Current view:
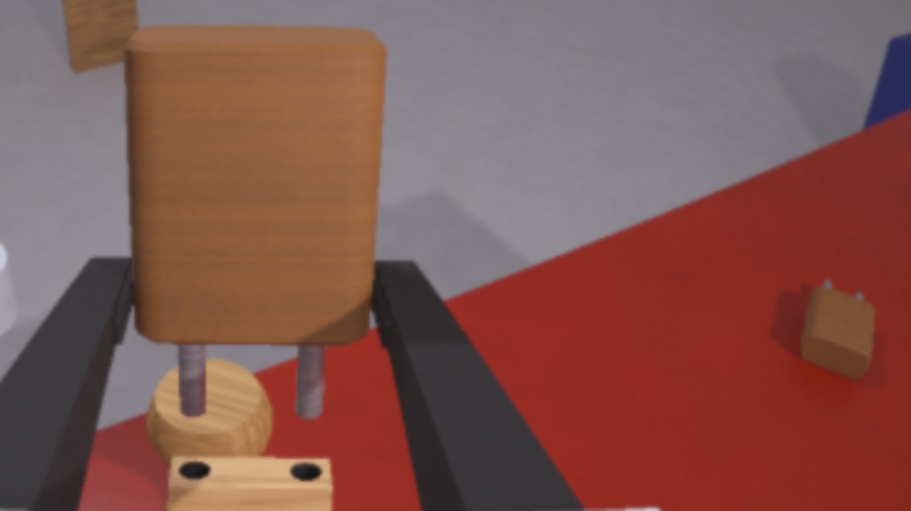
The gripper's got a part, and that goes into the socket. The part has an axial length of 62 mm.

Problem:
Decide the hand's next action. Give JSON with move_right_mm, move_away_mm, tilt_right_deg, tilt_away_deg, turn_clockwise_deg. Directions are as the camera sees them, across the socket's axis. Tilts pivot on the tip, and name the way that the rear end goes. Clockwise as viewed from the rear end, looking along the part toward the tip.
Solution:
{"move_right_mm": 0.0, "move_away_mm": 0.0, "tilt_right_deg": 0, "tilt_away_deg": 0, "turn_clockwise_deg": 0}

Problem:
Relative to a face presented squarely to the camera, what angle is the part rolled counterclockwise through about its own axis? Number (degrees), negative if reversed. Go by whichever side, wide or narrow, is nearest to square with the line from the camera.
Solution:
0

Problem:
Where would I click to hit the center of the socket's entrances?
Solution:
[250, 471]

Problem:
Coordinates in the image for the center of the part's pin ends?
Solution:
[251, 413]

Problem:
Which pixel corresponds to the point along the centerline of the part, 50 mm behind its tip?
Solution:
[254, 113]

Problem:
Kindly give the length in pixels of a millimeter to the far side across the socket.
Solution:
3.5

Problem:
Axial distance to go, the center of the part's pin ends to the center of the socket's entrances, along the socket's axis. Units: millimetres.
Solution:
12 mm

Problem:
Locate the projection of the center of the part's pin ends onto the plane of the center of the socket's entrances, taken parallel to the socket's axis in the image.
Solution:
[250, 471]
